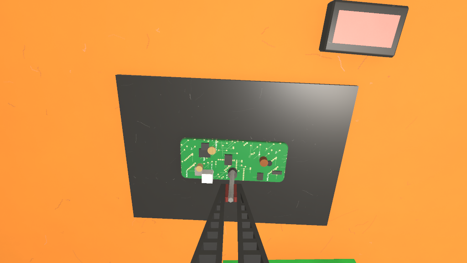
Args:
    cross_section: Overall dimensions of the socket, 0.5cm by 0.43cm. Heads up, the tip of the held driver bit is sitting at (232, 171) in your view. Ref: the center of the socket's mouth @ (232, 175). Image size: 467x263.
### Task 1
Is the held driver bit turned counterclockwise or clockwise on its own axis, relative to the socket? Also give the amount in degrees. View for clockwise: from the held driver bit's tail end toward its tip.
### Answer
Unclear from this view: somewhere between 41° clockwise and 14° counterclockwise. I'd look again from closer, or from another side.
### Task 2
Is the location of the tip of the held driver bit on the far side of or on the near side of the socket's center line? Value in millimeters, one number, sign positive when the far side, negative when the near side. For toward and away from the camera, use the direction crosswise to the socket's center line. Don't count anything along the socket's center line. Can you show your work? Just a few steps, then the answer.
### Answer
Tip at (232, 171), socket at (232, 175)
Gap along the axis ≈ 1.6 mm
Pushed straight in, it lands at (232, 170)
Its miss has a component of 4.2 px to the near side
Scale that way ≈ 0.98 px/mm
Offset = 4.2 / 0.98 = 4.3 mm
=> -4.3
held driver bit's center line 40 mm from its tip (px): (230, 199)
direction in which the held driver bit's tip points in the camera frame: [0.03, -0.34, 0.94]
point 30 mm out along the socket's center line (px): (231, 195)
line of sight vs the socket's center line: 31°
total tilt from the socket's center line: 1°
